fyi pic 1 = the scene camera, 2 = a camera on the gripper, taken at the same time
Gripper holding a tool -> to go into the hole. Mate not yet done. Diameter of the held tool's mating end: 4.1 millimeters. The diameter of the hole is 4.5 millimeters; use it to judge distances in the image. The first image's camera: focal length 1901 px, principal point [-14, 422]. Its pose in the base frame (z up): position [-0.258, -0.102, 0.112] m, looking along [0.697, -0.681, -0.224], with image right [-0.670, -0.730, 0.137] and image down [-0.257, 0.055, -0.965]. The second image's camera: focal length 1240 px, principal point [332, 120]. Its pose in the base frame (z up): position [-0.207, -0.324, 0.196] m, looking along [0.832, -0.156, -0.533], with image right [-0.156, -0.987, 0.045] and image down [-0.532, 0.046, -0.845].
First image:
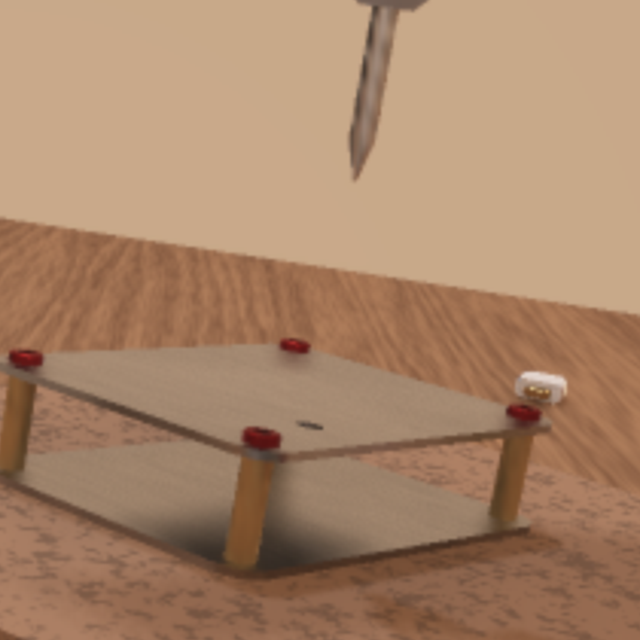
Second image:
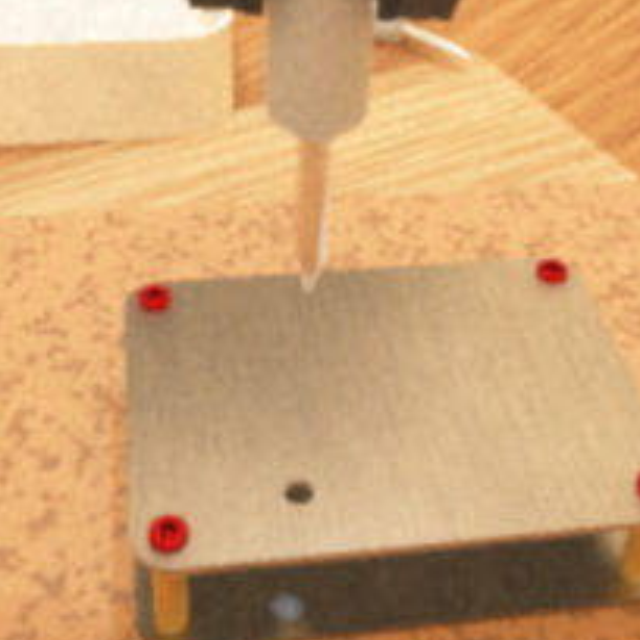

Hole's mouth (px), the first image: [309, 425]
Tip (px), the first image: [354, 180]
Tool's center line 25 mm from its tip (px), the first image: [384, 16]
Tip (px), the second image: [308, 290]
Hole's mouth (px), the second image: [299, 492]
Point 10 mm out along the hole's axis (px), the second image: [301, 445]
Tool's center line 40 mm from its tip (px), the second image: [320, 22]
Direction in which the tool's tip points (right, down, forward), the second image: [-0.04, 0.85, 0.53]
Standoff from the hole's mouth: 39.2 mm
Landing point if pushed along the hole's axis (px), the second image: [299, 492]
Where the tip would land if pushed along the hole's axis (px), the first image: [310, 425]
